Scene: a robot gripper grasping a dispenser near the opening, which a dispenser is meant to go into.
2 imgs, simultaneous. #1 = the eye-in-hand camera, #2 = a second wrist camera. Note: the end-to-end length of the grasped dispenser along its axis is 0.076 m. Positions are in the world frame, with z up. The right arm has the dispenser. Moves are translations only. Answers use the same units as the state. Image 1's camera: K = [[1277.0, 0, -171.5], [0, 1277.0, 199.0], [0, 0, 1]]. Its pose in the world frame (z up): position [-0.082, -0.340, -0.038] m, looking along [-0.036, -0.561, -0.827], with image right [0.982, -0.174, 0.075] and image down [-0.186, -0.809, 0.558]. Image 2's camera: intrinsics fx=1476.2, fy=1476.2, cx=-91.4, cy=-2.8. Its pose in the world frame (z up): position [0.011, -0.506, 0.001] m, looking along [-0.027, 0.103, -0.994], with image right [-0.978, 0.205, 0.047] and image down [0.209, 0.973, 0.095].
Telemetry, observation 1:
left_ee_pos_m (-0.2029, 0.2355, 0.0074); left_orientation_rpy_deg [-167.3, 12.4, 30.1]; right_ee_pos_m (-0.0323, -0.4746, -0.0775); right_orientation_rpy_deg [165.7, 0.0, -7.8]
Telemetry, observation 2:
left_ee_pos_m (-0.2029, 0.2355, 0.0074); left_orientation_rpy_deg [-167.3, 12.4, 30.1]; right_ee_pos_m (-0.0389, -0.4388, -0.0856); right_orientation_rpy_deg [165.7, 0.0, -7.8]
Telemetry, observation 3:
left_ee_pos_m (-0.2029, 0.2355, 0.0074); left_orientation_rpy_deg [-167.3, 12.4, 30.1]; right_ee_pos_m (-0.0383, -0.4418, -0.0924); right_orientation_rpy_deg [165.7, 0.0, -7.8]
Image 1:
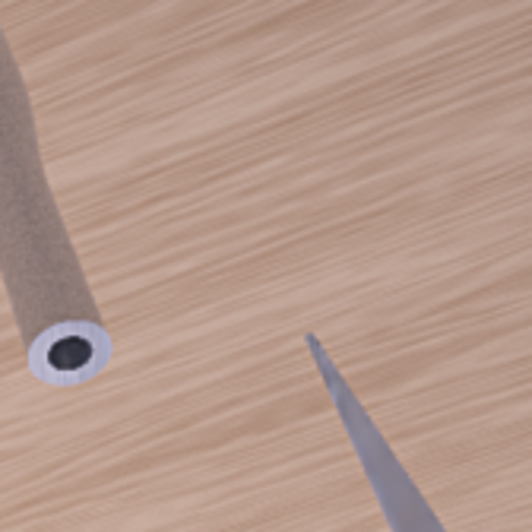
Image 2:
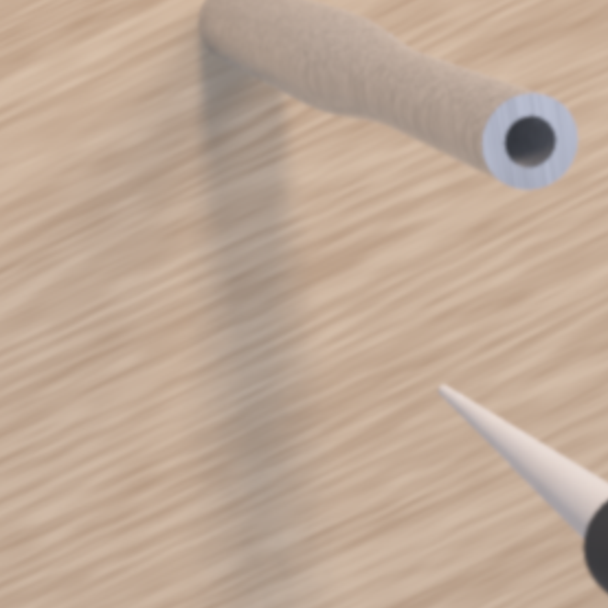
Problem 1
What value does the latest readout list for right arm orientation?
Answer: [165.7, 0.0, -7.8]
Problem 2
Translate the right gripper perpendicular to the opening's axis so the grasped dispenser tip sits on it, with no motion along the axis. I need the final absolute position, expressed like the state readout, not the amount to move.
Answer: (-0.0610, -0.4586, -0.0924)
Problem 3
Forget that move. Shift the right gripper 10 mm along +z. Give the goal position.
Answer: (-0.0383, -0.4418, -0.0824)
